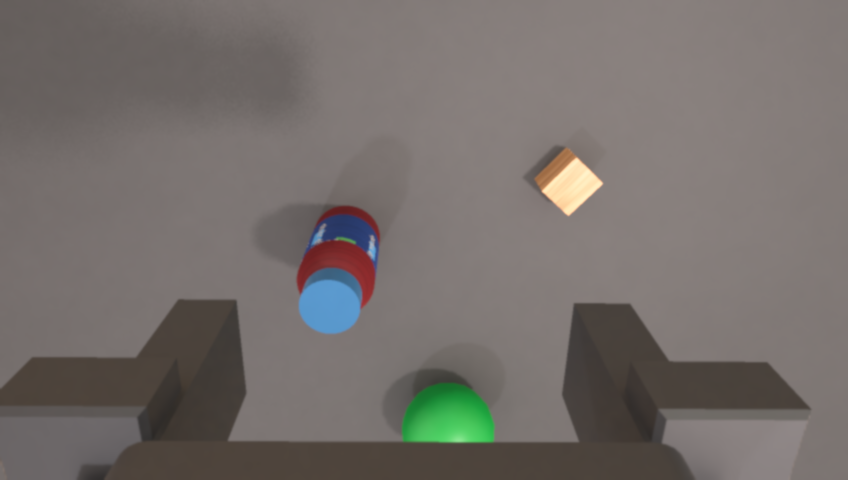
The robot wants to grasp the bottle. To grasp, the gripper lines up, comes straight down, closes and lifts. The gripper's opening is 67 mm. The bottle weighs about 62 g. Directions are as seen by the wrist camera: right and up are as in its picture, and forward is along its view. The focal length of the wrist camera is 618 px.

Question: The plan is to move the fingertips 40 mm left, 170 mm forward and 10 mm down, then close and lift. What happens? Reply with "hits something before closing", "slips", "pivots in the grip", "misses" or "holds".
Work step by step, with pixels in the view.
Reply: Open fingertips: (263, 306) and (403, 307)
Their height above the table: 73 mm
Way in: clear.
The fingers overlap it by 12 mm from their tips.
Width at the pads: 27 mm
Once gripped, the pads press on it head-on.
Weight: about 62 g
Center of mass: (340, 264), 6 mm horizontally from the middle of where it's gripped
The pads can hold that.
Answer: holds

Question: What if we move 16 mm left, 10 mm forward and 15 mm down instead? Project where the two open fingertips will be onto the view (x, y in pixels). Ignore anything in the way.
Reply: (183, 406) and (484, 408)

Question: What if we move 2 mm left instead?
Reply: (231, 346) and (555, 348)

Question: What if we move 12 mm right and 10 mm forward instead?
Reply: (307, 338) and (608, 341)
